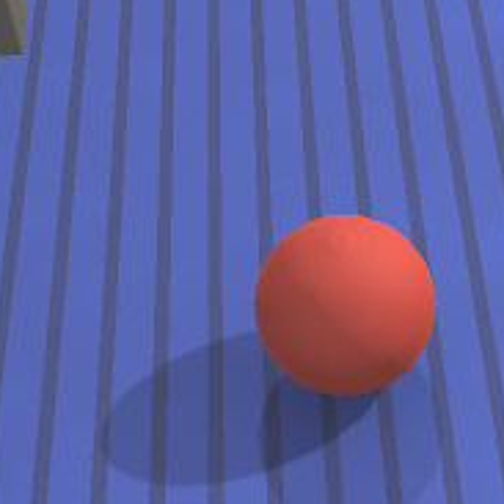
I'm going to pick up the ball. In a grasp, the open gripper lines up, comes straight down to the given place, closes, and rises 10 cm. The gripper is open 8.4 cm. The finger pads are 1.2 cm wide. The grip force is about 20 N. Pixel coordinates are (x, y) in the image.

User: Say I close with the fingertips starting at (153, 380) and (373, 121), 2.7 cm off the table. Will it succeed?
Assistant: No.
